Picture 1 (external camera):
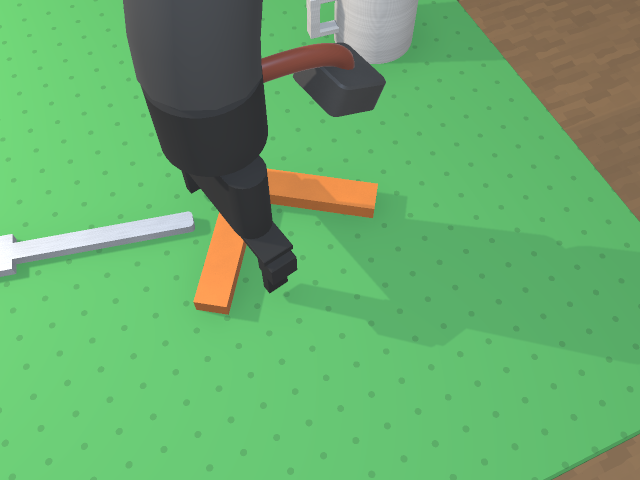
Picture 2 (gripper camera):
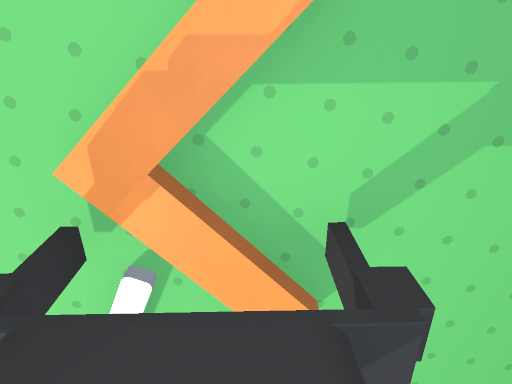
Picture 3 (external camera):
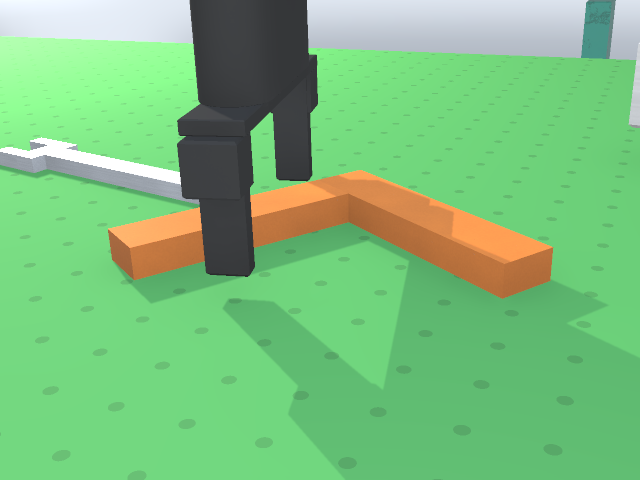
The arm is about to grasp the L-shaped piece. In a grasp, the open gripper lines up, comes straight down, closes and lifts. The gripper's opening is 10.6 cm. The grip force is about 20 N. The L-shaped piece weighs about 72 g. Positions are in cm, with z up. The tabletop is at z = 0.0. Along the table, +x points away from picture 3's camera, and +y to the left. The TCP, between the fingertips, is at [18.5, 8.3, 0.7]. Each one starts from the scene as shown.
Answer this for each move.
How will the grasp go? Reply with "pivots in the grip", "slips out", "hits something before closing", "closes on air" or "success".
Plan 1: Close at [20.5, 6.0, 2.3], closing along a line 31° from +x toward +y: closes on air
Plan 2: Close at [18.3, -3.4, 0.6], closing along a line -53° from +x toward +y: hits something before closing
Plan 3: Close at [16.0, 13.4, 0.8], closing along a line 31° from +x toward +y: success
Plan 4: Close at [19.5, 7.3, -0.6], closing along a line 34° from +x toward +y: hits something before closing
